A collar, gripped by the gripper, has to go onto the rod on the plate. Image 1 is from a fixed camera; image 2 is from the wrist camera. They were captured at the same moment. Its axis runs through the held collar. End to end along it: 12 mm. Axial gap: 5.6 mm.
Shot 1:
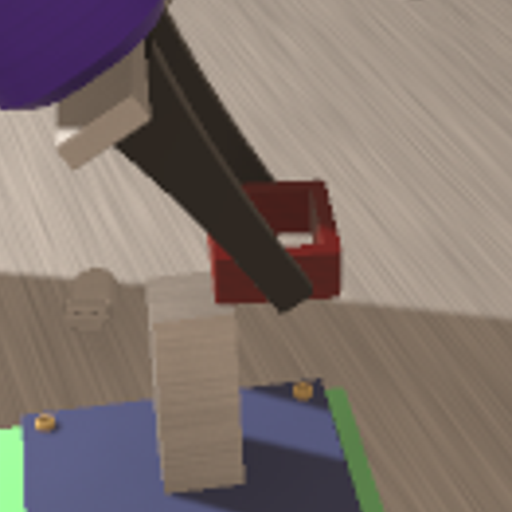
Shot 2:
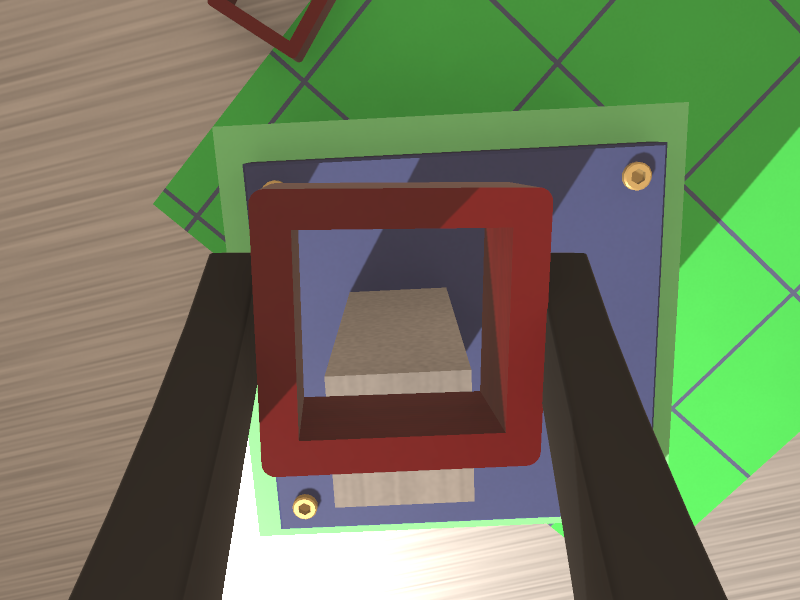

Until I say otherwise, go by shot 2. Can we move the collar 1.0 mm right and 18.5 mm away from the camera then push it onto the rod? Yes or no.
No. Tilt the collar's tail end 5° left, pivoting on its leading end. Turn it 3° counterclockwise, as seen from its tail end. Then make that move, and push it straight on.
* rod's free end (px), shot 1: (189, 295)
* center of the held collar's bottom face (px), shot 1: (271, 263)
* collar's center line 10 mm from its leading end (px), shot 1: (271, 225)
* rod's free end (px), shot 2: (401, 440)
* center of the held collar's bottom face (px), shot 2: (392, 308)
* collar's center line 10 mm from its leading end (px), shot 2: (402, 331)
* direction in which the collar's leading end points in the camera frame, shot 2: [-0.09, -0.22, 0.97]
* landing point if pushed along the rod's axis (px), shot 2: (393, 295)
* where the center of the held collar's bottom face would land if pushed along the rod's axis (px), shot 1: (272, 285)
